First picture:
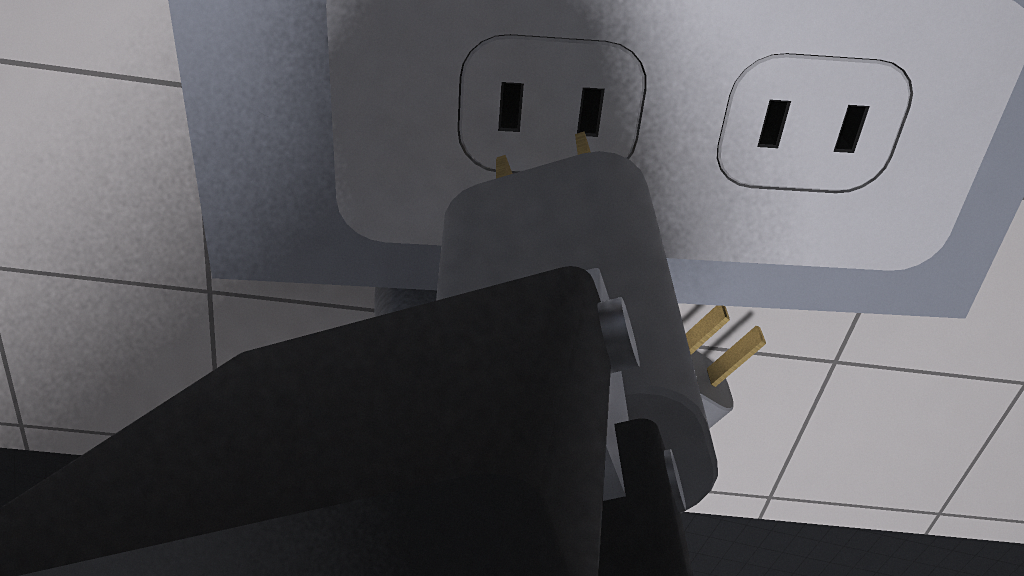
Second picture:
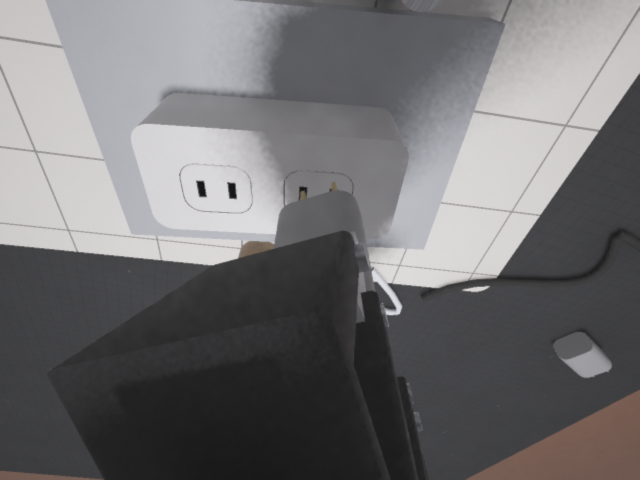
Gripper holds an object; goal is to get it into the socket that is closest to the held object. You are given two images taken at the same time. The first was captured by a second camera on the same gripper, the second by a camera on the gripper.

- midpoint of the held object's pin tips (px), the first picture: x=545, y=160
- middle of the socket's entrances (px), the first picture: x=550, y=110
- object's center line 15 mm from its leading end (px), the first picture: x=549, y=212
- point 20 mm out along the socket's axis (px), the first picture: x=557, y=169
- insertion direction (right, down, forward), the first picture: [-0.01, -0.59, 0.81]
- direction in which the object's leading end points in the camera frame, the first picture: [-0.01, -0.62, 0.79]
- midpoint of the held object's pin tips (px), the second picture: x=320, y=192
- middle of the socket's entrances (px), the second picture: x=317, y=196
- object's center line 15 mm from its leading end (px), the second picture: x=320, y=213
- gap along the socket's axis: 6.4 mm
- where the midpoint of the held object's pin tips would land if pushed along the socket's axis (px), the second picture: x=320, y=184
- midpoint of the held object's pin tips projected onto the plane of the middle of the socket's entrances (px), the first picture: x=544, y=142
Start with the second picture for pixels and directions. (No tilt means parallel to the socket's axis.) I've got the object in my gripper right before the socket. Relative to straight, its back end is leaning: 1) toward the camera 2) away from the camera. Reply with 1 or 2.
1
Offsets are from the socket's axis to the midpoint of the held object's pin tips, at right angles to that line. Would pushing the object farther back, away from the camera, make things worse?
No
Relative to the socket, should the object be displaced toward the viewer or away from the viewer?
Away from the viewer
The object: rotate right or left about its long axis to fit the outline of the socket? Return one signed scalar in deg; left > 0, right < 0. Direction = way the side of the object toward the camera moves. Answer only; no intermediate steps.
-22
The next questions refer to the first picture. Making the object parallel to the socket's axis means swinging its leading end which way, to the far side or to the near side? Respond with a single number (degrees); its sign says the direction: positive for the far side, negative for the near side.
2
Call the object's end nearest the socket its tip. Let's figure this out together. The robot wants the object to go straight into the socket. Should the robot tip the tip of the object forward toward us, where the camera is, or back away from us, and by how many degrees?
Back away from us, 2 degrees.
